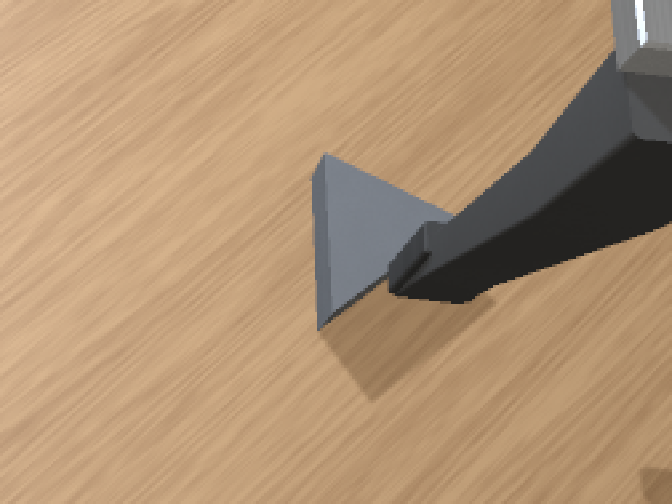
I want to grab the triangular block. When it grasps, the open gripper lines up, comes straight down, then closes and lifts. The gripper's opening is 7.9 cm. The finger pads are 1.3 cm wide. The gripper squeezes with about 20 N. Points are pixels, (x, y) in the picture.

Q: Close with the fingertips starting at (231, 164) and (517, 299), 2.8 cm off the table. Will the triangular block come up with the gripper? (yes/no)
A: no
